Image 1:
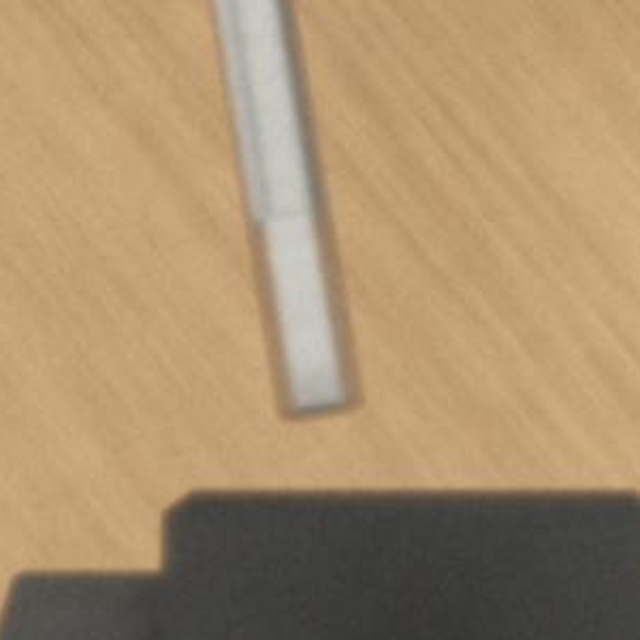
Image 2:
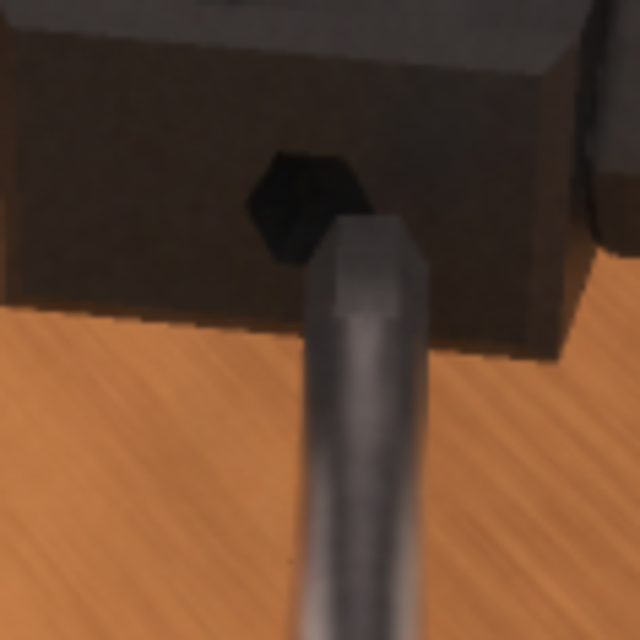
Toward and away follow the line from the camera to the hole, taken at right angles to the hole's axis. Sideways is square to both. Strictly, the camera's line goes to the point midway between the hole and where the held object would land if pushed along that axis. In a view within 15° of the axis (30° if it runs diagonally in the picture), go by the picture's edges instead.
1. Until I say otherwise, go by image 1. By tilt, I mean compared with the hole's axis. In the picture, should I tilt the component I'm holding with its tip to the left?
Yes
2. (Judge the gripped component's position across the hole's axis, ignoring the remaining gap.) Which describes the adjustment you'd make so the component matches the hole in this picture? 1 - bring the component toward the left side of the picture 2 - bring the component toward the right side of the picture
2
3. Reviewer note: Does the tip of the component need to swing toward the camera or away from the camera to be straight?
The tip needs to swing 1.7° toward the camera.
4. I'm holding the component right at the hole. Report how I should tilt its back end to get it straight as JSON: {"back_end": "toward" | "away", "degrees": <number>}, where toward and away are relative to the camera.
{"back_end": "away", "degrees": 1.7}
